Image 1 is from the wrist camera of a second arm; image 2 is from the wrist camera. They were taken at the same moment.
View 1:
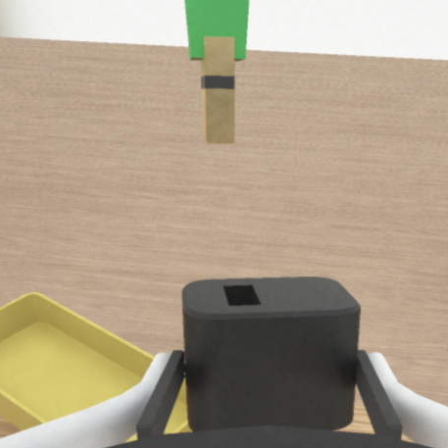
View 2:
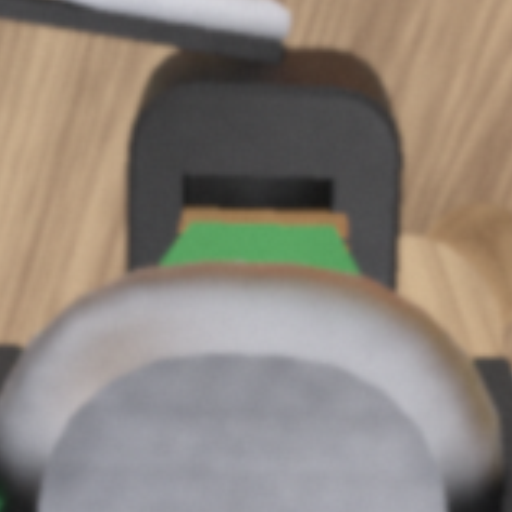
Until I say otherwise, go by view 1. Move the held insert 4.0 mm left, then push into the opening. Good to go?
No. That move goes the wrong way. Move the held insert 4.0 mm right. Then guide it straight in.
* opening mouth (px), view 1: x=241, y=294
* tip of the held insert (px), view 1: x=217, y=140
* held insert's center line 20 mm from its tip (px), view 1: x=215, y=12
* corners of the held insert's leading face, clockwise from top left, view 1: x=203, y=138, x=227, y=138, x=234, y=143, x=206, y=143
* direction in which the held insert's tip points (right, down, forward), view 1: [-0.02, 0.92, 0.39]
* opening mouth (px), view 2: x=257, y=207
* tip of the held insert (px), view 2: x=264, y=239
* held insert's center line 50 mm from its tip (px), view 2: x=248, y=449
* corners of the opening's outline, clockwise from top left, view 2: x=182, y=174, x=334, y=177, x=332, y=241, x=181, y=237
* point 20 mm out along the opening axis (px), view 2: x=257, y=261
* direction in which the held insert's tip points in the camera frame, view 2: [0.02, -0.32, 0.95]
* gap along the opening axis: 28.2 mm
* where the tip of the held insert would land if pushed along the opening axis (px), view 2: x=264, y=166
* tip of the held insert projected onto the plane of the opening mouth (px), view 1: x=220, y=294
